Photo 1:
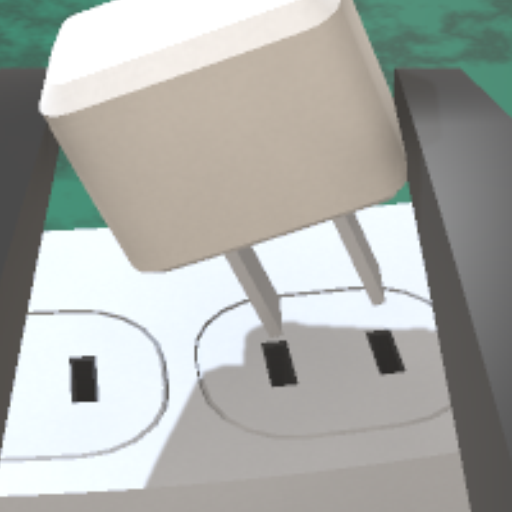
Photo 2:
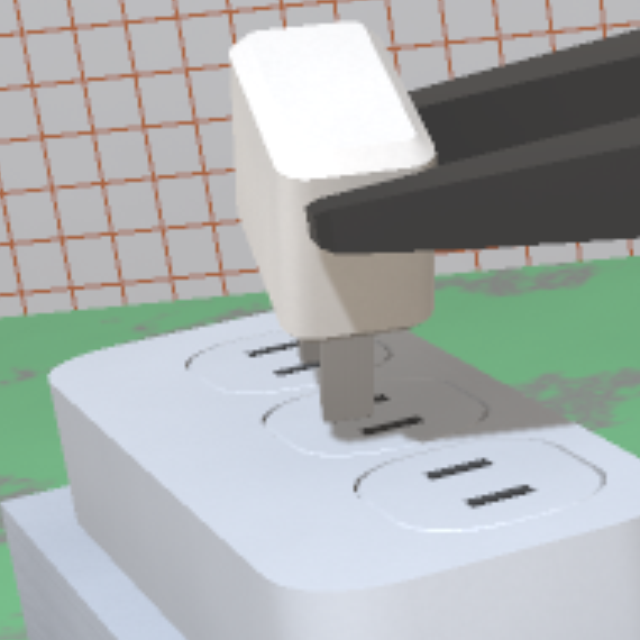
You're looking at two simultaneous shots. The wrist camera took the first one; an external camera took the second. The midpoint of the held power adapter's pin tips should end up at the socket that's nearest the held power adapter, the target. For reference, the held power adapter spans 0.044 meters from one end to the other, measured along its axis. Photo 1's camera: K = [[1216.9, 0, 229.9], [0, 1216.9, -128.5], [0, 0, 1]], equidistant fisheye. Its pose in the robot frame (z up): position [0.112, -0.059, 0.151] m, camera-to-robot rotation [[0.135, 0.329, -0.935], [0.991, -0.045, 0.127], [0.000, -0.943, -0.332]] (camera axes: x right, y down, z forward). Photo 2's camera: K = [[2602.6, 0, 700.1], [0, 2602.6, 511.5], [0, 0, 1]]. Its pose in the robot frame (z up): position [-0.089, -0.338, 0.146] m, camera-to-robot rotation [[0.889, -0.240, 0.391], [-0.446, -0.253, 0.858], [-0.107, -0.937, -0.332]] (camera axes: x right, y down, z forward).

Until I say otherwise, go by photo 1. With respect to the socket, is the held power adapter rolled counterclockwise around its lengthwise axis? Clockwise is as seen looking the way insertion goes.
No
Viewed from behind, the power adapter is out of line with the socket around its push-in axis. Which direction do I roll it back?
Counterclockwise
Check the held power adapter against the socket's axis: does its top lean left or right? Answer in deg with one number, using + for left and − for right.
21.8
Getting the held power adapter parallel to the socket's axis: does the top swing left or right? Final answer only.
Right
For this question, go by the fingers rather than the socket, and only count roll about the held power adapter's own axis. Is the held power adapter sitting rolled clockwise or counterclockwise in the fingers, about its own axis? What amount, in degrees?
0.6° counterclockwise
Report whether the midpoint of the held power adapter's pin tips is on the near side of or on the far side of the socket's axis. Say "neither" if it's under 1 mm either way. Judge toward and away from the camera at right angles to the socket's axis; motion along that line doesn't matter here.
Far side
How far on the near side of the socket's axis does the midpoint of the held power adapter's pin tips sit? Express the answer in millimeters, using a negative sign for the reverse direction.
-4.4
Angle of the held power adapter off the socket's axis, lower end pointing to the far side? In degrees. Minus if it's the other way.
5.7
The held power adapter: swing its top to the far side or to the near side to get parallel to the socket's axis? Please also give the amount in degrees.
5.7° to the far side
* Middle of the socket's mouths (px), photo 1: (332, 357)
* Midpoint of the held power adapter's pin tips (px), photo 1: (326, 304)
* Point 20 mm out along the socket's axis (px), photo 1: (340, 222)
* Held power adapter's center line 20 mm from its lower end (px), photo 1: (265, 183)
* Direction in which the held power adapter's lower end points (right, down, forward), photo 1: [0.38, 0.85, 0.36]
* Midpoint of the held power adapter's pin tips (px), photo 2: (335, 388)
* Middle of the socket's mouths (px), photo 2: (374, 414)
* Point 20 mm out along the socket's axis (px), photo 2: (351, 261)
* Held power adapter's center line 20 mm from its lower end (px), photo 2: (333, 256)
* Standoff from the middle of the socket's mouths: 4.5 mm
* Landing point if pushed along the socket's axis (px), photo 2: (341, 422)
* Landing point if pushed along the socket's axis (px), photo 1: (325, 333)
